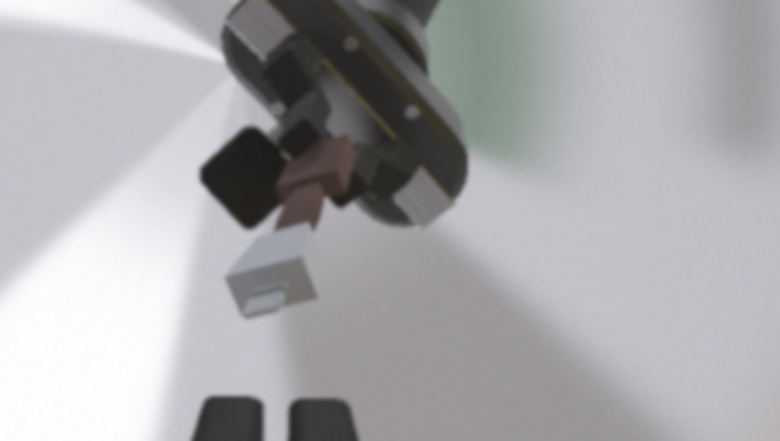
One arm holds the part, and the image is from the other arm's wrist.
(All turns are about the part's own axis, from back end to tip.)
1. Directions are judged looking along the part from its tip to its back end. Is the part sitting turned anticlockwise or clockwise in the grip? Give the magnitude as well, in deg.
Clockwise, 23 deg
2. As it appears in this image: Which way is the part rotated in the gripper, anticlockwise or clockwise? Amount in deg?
Clockwise, 23 deg
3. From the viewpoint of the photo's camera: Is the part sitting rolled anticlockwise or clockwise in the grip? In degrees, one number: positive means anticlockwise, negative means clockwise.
-23
